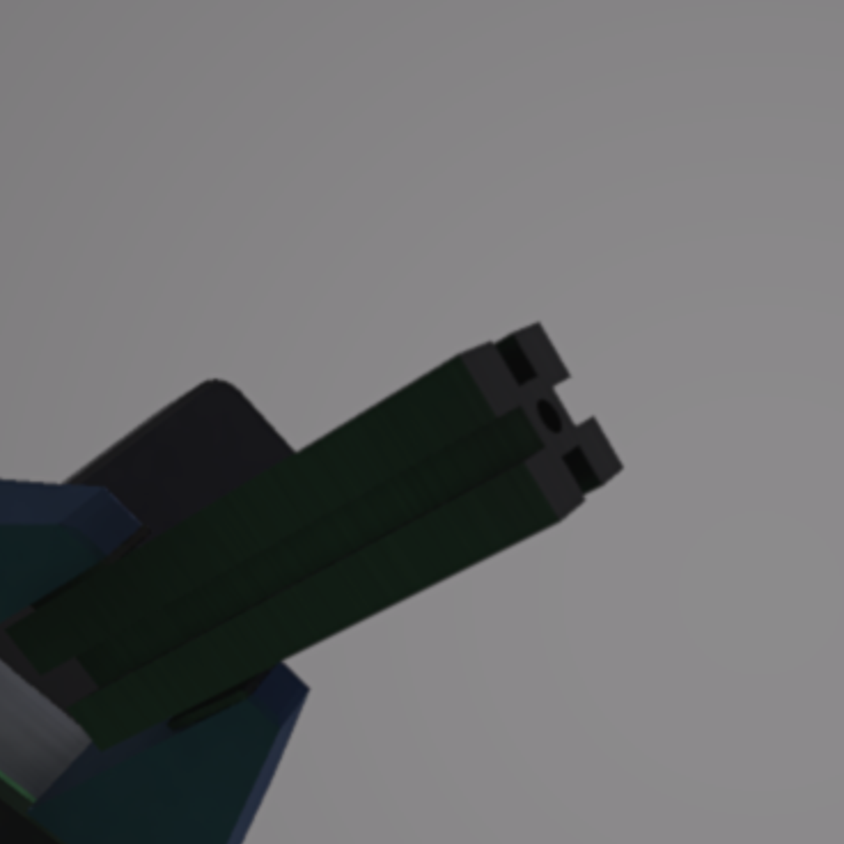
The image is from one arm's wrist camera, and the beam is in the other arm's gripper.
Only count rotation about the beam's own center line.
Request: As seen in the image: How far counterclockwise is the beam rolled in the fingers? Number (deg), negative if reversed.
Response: -13
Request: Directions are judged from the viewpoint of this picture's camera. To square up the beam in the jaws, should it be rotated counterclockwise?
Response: Yes
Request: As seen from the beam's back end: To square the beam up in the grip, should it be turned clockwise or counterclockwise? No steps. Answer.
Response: Clockwise
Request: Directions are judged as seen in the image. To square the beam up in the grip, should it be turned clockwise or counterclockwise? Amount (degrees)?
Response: Counterclockwise, 13°
